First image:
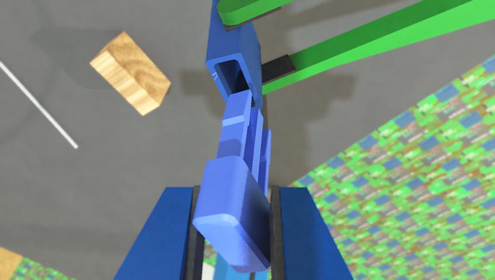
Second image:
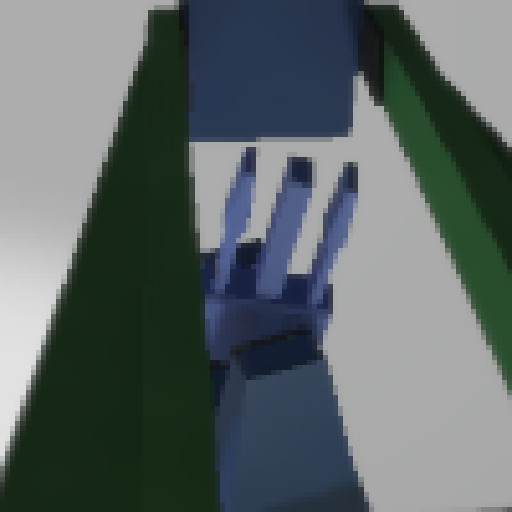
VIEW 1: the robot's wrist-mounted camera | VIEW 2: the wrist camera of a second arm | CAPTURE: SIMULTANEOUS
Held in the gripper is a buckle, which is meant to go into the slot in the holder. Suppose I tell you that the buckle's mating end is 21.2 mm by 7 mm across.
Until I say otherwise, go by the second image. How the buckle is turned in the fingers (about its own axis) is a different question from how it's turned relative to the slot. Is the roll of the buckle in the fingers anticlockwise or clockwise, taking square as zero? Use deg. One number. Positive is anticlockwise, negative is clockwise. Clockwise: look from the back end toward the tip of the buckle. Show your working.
Across its tip, its midline runs from [244, 160] to [358, 178]
Square in the fingers, that would run from [247, 176] to [353, 162]
So it's rolled about 23° anticlockwise
Answer: 23
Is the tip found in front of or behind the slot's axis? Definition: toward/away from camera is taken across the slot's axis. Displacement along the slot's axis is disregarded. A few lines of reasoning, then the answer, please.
The second image: tip at [301, 169], slot at [267, 117]
The first image: tip at [250, 114], slot at [236, 86]
Let g be the gap along the axis, d the offset away from the second image's camera, and s the offset to the right in the second image
s ≈ 6.0 mm
In the second image it looks 8.3 mm out along the axis: 0.78 g - 0.62 d + 0.01 s = 8.3
In the first image it looks 5.1 mm across the axis (right is positive): -0.89 d + 0.46 s = 5.1
Solving: g = 8.5 mm, d = -2.6 mm
Answer: in front
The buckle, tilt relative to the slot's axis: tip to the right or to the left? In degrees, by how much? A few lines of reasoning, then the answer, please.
Tip at [301, 169]
30 mm back along its center line: [265, 288]
If it were straight, that would be at [292, 294]
The difference has a component of 27.1 px to the left
At about 5.59 px/mm, that's 27.1 / 5.59 = 4.8 mm
Its back end leans asin(4.8 / 30) = 9° that way, so its tip points to the right
Answer: 9° right
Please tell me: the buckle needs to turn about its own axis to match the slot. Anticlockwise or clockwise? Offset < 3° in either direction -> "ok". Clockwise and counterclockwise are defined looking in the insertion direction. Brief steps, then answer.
Across its tip, its midline runs from [244, 160] to [358, 178]
Matched to the slot, that would run from [244, 164] to [357, 173]
So it's rolled about 6° anticlockwise
Answer: clockwise
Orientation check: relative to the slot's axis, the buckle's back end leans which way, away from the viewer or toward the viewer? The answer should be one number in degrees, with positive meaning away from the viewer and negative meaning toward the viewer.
1
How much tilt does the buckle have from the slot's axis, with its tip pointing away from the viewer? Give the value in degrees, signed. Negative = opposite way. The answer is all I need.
-1
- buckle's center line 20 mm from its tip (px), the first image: [245, 160]
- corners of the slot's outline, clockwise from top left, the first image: [212, 64], [237, 58], [256, 106], [235, 110]
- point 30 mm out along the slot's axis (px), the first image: [233, 162]
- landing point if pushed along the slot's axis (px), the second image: [304, 129]
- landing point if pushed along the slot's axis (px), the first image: [250, 96]
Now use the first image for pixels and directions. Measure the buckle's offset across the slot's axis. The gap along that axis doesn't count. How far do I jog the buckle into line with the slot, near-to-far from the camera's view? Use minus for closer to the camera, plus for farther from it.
-4.3 mm
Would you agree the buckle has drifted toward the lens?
No
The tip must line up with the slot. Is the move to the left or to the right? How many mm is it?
4.9 mm left
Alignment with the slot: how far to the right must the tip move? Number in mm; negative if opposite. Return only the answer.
-4.9
